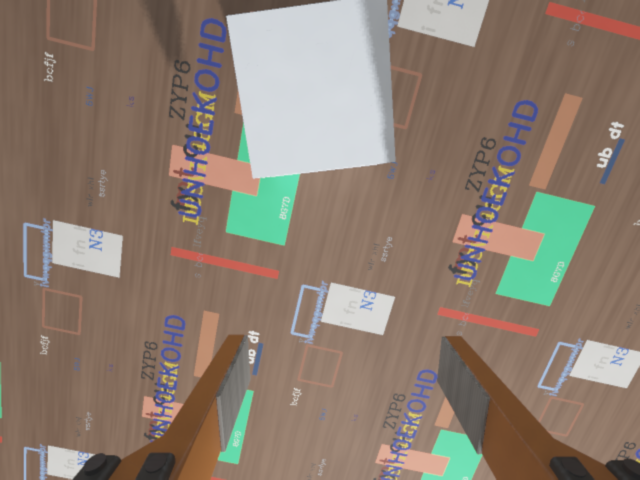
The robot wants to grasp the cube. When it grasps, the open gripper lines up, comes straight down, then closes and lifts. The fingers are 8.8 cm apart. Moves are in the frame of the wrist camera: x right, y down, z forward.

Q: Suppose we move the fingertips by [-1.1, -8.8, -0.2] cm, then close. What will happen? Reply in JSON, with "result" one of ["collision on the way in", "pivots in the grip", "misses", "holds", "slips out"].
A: {"result": "holds"}

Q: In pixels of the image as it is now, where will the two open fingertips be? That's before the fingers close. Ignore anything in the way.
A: [225, 168] and [417, 168]

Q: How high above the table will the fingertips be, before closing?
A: 6.2 cm

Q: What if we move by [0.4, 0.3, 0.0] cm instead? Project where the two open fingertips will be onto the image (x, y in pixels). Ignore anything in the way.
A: [258, 363] and [448, 364]

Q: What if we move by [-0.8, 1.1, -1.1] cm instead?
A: [223, 393] and [430, 395]

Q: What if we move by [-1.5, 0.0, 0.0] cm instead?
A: [216, 357] and [406, 358]

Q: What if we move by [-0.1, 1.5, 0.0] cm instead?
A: [247, 389] and [436, 391]
